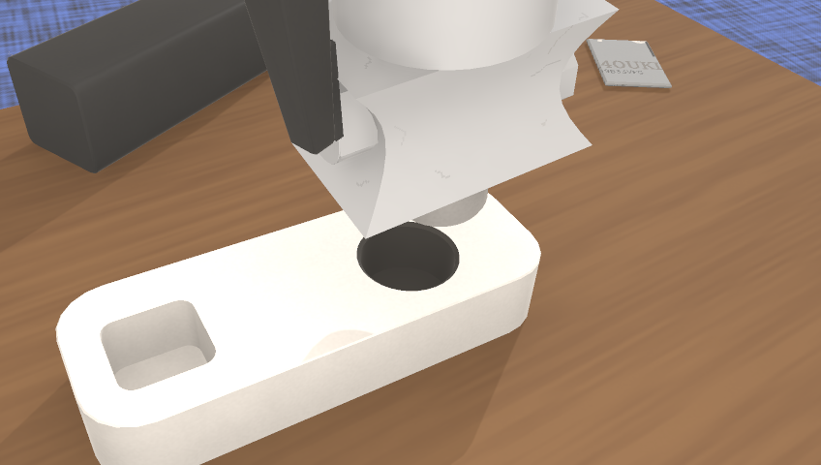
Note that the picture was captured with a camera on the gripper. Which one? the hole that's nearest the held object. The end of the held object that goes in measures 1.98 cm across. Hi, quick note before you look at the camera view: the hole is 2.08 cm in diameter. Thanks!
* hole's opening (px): (408, 254)
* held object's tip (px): (439, 195)
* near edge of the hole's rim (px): (404, 287)
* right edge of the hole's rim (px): (455, 259)
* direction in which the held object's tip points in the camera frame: [0.01, 0.71, 0.71]
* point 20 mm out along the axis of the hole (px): (414, 181)
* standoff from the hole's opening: 15.6 mm
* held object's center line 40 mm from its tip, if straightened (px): (458, 14)
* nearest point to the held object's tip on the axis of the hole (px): (412, 198)
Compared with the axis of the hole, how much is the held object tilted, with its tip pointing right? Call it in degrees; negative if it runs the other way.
4
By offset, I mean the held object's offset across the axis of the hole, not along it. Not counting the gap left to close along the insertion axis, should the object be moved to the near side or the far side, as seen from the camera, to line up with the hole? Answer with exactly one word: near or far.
near
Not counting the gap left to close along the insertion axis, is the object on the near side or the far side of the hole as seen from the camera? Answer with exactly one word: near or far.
far
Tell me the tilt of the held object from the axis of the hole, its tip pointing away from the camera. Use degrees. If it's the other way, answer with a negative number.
5
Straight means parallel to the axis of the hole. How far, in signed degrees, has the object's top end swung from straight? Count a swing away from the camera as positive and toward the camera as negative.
-5°
